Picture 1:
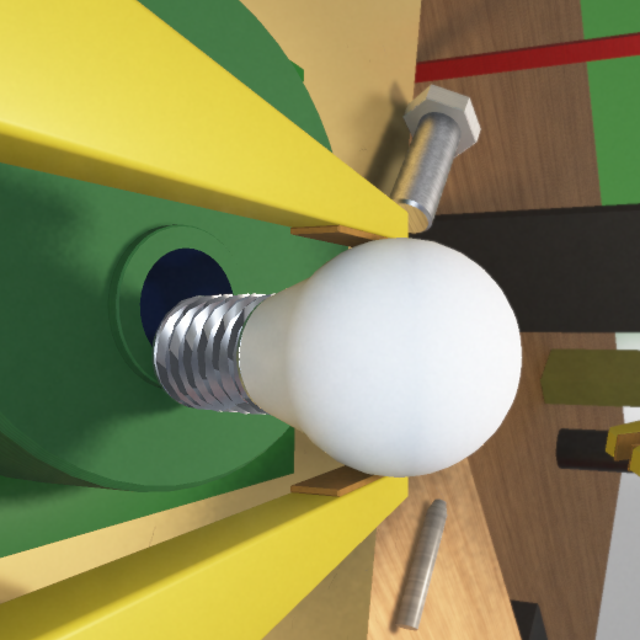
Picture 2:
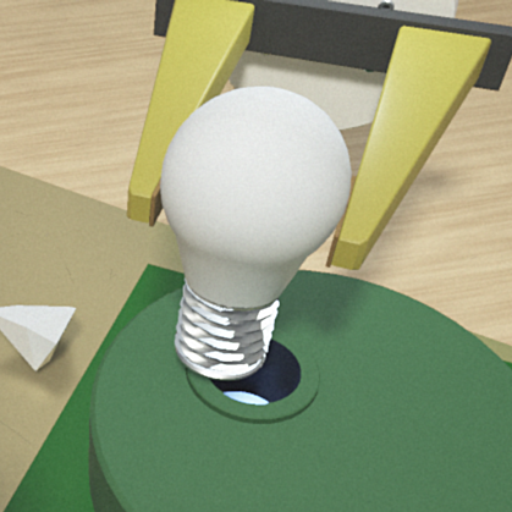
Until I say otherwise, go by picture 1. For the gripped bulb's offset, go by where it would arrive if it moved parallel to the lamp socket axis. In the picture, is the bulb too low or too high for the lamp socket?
It's too low in the picture.
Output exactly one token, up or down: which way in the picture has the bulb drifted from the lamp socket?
down
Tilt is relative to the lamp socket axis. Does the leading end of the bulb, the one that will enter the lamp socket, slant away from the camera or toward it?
away
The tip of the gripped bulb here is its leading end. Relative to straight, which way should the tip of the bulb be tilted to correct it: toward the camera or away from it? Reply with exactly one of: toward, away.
toward
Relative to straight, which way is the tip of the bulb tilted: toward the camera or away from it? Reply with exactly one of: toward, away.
away
